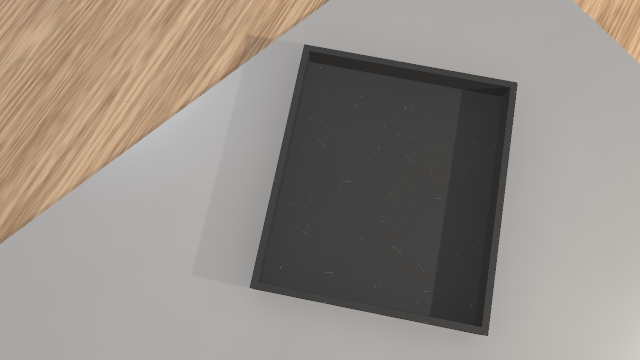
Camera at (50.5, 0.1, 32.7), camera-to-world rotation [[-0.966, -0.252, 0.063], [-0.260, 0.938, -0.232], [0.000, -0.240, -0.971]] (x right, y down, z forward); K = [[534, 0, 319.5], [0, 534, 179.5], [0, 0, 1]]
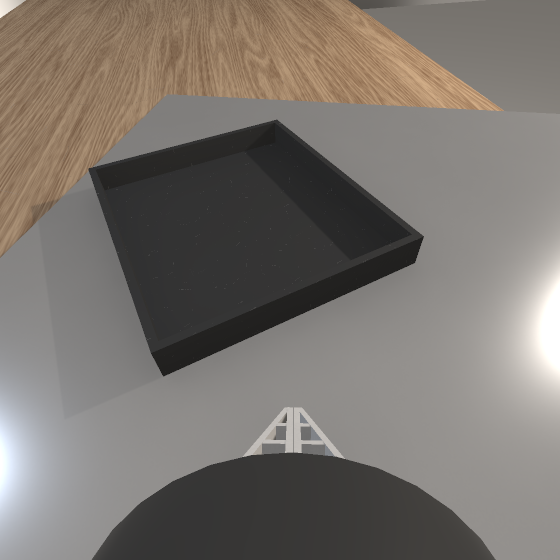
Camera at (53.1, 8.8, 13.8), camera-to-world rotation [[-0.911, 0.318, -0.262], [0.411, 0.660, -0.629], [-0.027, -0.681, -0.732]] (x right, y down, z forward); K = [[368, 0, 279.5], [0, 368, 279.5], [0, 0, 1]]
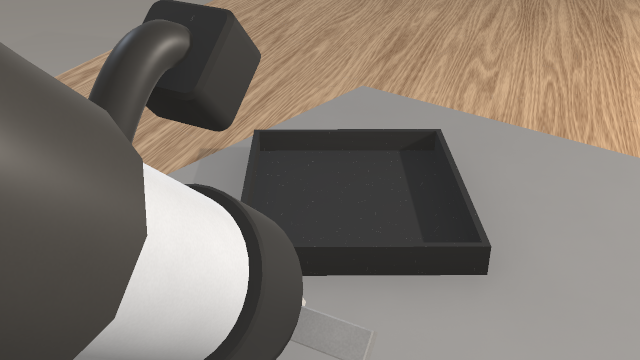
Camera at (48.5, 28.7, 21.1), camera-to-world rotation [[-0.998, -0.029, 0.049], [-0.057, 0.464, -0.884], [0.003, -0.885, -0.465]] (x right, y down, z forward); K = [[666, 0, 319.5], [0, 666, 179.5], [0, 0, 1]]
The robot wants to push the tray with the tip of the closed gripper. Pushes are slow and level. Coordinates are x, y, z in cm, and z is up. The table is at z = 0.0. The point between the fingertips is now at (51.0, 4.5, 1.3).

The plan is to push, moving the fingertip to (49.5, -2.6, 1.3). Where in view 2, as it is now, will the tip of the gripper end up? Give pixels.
(255, 277)

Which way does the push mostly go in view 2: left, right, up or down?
up

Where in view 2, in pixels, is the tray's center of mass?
(237, 217)

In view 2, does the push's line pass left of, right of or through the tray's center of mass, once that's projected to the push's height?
Through it

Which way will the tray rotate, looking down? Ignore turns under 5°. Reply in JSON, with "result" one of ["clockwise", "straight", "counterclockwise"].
{"result": "straight"}
